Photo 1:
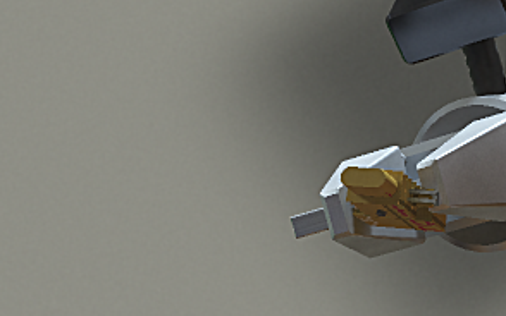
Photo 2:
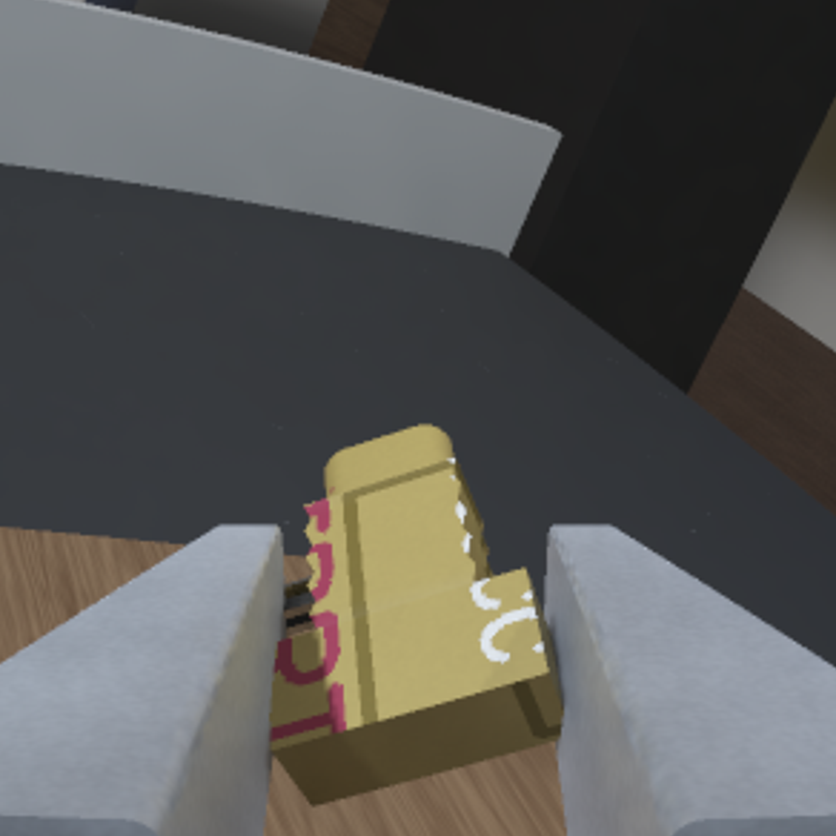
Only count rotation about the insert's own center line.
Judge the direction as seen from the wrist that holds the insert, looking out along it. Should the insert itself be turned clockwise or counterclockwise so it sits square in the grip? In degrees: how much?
clockwise, 18 degrees
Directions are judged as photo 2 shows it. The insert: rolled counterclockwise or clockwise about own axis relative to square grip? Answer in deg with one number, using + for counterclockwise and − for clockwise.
18
